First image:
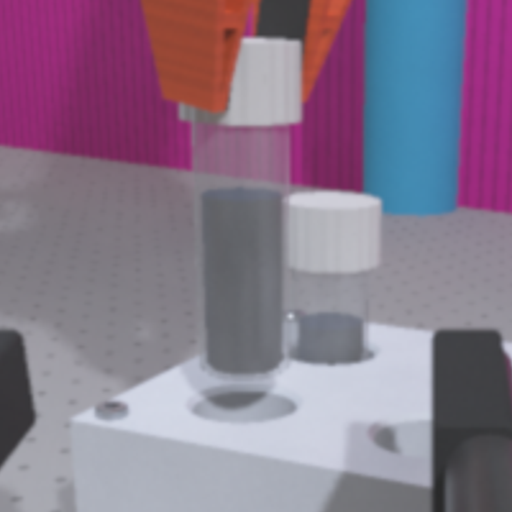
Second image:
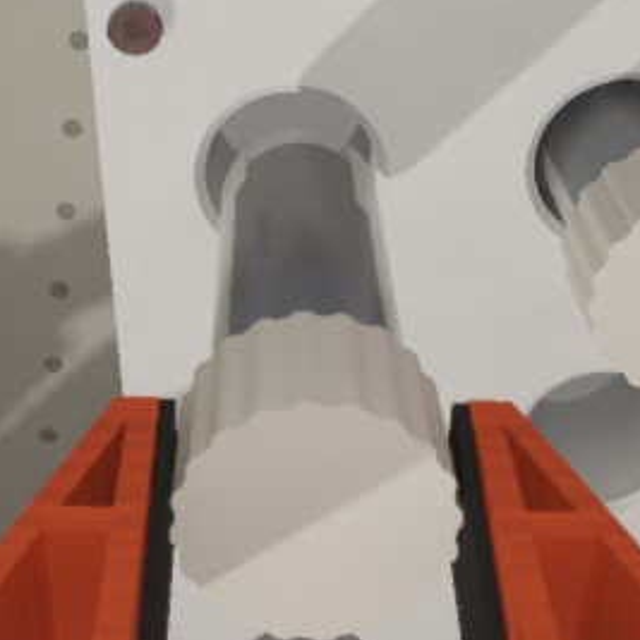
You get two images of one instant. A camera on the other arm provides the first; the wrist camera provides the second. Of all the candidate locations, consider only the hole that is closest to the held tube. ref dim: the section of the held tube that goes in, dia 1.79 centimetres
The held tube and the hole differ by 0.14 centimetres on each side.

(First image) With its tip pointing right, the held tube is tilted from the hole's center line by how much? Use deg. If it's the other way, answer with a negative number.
-0.1
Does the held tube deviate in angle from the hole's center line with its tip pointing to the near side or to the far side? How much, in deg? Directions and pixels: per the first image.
0.1 degrees to the far side
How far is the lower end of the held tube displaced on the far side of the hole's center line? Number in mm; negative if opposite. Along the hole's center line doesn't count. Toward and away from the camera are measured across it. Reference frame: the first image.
0.9
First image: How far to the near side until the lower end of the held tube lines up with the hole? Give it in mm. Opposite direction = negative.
0.9
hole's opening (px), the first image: [244, 402]
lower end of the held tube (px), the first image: [245, 368]
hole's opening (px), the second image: [290, 177]
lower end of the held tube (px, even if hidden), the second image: [299, 198]
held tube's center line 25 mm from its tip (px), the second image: [304, 297]
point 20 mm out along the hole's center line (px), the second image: [293, 248]
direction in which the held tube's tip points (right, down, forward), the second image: [0.00, -0.45, 0.89]
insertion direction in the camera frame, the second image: [0.00, -0.44, 0.90]
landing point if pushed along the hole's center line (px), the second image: [298, 175]
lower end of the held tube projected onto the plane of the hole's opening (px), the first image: [245, 400]
